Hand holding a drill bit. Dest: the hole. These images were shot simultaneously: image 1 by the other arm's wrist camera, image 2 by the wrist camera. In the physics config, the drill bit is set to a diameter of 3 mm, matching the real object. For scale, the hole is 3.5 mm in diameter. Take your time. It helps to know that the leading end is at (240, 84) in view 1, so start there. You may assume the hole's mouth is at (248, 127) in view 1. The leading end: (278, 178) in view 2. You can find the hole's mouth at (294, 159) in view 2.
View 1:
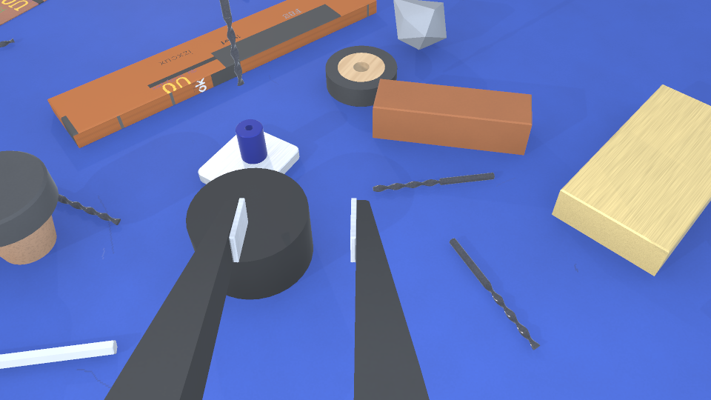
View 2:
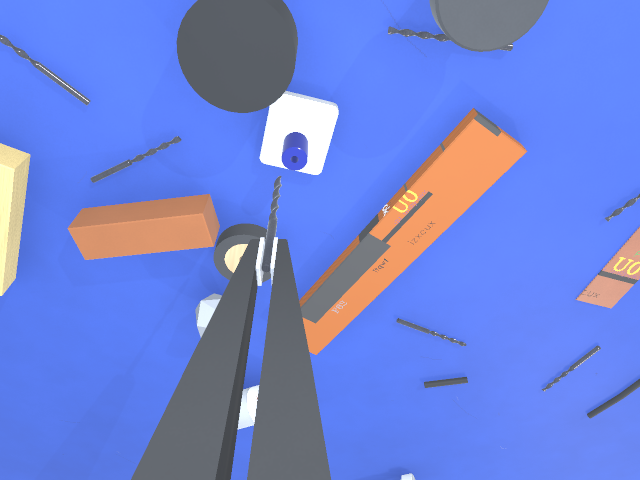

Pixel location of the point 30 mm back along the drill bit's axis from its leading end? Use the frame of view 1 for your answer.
(227, 16)
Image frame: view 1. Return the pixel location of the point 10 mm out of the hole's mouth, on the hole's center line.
(245, 110)
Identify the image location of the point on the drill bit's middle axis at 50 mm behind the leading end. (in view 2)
(267, 260)
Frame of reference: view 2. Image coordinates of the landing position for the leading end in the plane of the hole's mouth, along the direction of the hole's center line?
(283, 144)
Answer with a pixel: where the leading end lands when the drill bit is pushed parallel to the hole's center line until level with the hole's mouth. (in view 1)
(252, 141)
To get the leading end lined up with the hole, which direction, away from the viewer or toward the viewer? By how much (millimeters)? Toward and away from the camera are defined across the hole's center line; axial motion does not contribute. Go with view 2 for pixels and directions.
away, 6.5 mm
